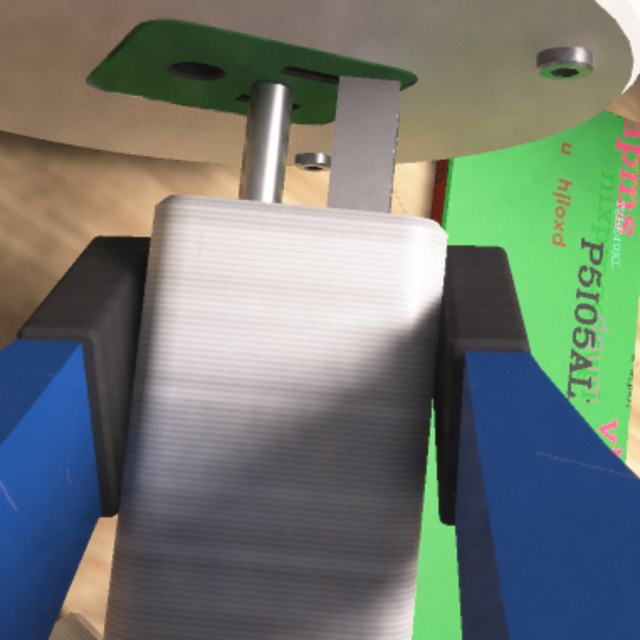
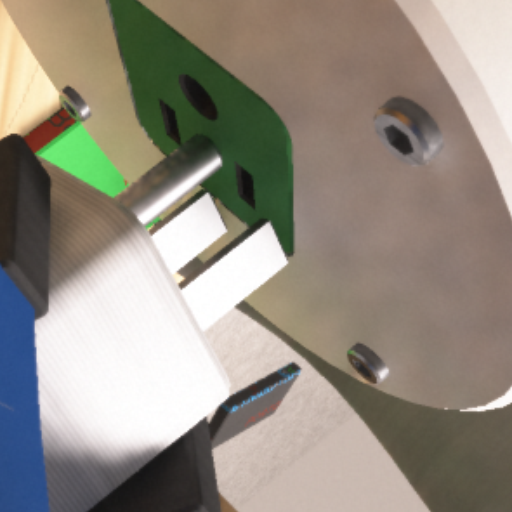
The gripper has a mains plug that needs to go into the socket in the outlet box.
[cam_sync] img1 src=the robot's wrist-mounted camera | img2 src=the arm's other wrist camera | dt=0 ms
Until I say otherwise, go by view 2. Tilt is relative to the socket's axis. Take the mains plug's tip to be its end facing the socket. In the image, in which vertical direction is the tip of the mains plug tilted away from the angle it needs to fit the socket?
Down
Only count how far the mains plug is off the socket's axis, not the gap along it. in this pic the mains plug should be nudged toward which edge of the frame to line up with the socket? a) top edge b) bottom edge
a
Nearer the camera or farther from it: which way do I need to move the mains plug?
Nearer the camera.
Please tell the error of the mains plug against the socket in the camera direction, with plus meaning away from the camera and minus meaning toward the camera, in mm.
+5 mm
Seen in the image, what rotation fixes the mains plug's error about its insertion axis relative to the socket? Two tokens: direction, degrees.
clockwise 31
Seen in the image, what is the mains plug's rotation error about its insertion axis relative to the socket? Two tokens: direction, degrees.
anticlockwise 31
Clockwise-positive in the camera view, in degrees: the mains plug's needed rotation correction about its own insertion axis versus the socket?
31°
